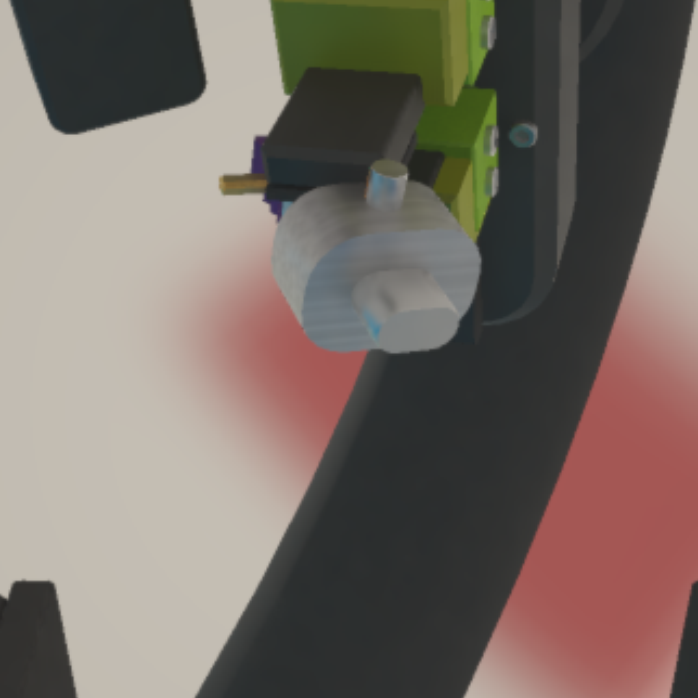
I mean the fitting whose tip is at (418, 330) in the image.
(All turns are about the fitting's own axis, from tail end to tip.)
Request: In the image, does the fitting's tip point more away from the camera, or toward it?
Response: toward
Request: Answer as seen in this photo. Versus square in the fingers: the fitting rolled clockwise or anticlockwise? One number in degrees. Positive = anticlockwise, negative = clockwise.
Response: -15.4
